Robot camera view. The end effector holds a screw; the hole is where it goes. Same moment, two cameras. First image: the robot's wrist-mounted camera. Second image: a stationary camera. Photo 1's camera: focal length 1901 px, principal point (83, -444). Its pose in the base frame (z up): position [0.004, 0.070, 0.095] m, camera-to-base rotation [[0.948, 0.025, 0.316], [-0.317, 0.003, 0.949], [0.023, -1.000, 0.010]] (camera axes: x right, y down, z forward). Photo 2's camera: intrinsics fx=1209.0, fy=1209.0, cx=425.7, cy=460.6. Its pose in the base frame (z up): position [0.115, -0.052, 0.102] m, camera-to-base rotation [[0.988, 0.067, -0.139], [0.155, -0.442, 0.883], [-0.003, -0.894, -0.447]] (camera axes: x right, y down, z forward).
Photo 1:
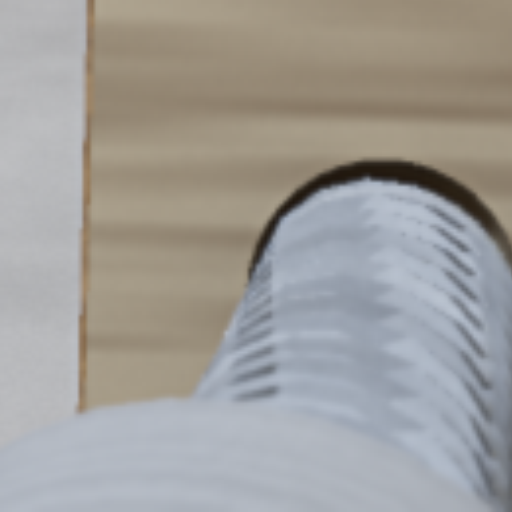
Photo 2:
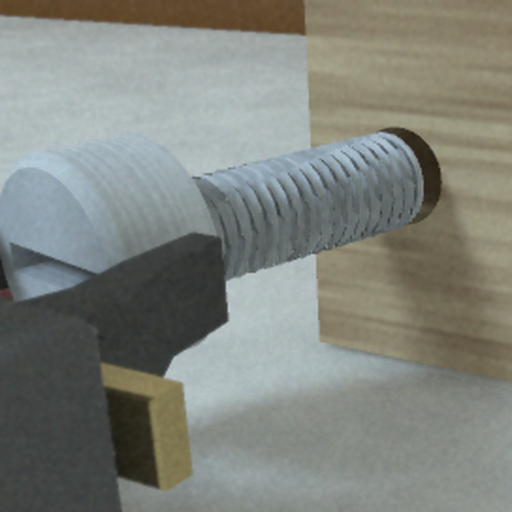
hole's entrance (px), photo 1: (384, 296)
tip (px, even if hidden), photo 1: (388, 313)
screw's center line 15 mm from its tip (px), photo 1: (364, 401)
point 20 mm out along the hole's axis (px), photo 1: (424, 416)
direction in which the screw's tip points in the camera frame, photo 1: [0.26, 0.00, 0.97]
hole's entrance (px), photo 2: (399, 176)
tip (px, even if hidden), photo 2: (391, 179)
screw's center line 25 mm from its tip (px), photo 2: (301, 204)
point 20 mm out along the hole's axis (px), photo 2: (347, 198)
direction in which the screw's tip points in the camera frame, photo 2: [0.67, -0.34, 0.65]
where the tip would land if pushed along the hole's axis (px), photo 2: (398, 176)
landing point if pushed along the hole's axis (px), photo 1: (383, 296)
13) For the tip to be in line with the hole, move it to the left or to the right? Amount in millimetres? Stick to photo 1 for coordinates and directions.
0.1 mm right
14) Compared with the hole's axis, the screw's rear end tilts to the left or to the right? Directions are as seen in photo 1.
left
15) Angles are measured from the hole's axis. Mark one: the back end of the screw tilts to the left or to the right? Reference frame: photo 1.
left
